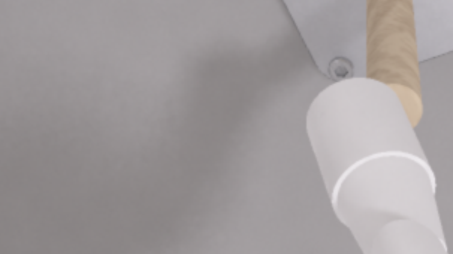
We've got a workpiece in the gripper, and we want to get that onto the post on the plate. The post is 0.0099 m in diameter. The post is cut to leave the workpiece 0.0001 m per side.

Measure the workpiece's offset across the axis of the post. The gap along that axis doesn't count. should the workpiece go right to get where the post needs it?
yes
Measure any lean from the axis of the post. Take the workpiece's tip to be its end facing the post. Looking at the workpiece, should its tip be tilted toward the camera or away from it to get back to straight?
away
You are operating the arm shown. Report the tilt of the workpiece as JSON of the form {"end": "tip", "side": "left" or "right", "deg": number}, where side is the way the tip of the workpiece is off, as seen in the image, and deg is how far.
{"end": "tip", "side": "left", "deg": 14}
